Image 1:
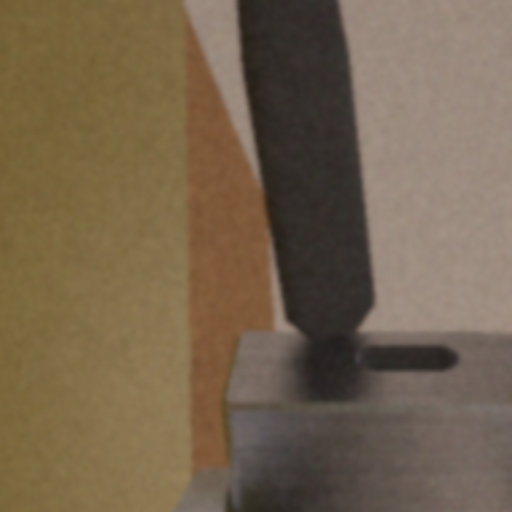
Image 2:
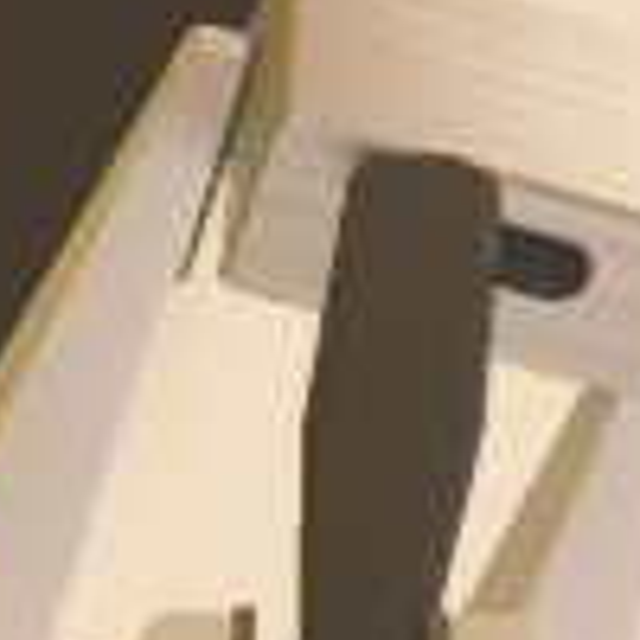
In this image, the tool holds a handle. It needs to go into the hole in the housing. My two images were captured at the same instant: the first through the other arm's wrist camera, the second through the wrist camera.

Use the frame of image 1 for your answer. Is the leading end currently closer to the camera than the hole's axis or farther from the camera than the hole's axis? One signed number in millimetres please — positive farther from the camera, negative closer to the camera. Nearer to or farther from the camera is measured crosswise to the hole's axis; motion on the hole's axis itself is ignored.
7.4
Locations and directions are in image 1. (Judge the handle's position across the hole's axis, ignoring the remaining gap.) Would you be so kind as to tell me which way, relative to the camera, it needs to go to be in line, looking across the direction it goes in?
Toward the camera
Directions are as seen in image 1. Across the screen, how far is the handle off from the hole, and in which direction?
11.7 mm to the left
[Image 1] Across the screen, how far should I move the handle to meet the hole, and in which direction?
11.7 mm to the right
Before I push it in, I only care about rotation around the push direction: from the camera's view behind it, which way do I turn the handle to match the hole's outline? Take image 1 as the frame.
Clockwise
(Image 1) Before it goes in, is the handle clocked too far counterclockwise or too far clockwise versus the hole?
counterclockwise
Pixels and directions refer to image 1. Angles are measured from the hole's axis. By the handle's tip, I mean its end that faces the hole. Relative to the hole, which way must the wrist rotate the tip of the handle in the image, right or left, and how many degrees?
Left, 5 degrees
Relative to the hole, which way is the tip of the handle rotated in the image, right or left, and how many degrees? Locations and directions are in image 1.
Right, 5 degrees
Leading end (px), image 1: [333, 330]
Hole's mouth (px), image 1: [407, 358]
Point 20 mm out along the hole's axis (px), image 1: [409, 241]
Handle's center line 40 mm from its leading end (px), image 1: [298, 82]
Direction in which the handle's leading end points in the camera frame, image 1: [0.09, 0.80, 0.59]
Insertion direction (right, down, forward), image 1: [0.00, 0.81, 0.59]
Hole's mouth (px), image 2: [515, 259]
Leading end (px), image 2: [426, 170]
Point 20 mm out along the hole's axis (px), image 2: [526, 376]
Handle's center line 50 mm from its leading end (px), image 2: [385, 479]
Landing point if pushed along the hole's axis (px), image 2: [426, 168]
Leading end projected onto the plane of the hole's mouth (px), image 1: [333, 333]
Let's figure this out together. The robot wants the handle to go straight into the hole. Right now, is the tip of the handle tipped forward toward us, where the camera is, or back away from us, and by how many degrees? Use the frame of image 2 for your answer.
Back away from us, 2 degrees.
